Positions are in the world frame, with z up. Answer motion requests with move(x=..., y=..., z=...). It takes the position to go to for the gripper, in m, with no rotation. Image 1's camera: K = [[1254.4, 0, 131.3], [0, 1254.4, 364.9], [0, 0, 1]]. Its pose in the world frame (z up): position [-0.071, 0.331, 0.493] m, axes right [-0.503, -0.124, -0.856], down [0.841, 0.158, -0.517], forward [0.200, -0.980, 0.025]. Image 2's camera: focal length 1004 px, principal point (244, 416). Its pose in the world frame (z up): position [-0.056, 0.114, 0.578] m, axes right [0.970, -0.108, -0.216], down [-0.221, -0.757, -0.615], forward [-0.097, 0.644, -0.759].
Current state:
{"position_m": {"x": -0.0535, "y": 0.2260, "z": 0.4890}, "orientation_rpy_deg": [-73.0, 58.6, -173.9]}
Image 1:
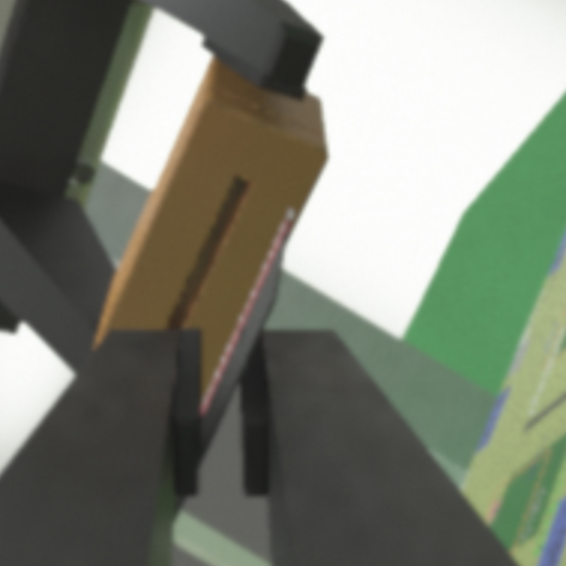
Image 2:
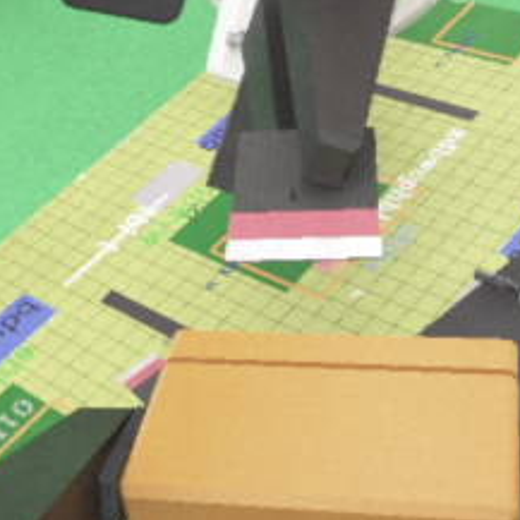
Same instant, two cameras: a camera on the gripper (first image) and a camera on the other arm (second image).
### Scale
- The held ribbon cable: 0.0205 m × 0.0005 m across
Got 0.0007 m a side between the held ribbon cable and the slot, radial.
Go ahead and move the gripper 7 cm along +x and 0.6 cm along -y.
move(x=0.0165, y=0.2200, z=0.4890)

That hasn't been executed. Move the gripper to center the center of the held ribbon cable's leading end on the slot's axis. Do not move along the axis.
move(x=-0.0451, y=0.2240, z=0.4903)
